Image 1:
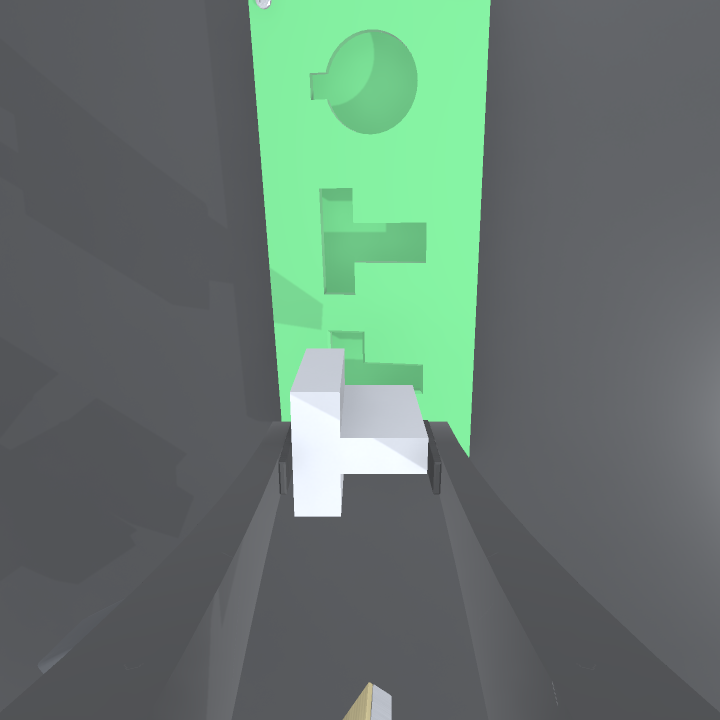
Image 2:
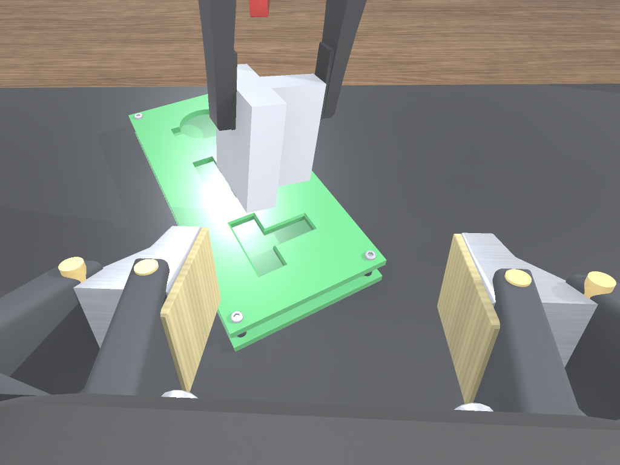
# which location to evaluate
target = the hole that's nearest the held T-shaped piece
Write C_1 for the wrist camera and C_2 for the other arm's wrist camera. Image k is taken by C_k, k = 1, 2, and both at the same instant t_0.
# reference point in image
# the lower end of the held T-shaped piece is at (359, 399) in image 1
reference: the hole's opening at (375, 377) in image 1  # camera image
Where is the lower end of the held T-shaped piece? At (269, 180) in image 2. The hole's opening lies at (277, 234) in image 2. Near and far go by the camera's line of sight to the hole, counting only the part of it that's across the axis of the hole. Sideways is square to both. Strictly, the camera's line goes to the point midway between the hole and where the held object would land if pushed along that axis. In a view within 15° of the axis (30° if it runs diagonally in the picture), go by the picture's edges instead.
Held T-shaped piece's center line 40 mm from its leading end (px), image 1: (359, 449)
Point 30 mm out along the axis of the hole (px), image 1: (361, 408)
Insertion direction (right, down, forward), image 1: [0.18, -0.33, 0.93]
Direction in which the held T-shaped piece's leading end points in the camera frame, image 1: [0.00, -0.27, 0.96]
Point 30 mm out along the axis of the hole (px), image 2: (273, 190)
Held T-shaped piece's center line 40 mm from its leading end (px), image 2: (277, 92)
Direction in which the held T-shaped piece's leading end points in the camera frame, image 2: [-0.14, 0.74, 0.65]
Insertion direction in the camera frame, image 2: [-0.01, 0.65, 0.76]
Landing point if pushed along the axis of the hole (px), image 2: (273, 228)
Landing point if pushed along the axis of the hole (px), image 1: (374, 367)
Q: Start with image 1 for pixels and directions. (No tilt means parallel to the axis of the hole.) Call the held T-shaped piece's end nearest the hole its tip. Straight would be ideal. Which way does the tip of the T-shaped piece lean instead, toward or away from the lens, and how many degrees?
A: Away from the lens, 8°
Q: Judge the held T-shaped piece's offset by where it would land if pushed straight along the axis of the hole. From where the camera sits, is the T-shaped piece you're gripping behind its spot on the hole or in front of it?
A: In front
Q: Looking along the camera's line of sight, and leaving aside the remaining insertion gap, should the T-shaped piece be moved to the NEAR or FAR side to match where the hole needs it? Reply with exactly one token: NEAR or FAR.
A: FAR
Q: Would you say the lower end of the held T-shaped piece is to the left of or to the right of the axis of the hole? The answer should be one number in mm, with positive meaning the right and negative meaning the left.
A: -1.8
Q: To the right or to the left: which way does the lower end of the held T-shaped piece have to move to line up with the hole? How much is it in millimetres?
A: Right, 1.8 mm
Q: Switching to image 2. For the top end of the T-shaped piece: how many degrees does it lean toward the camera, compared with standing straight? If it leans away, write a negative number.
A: -8°
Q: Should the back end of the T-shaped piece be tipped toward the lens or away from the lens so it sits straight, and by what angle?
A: Toward the lens, 8°
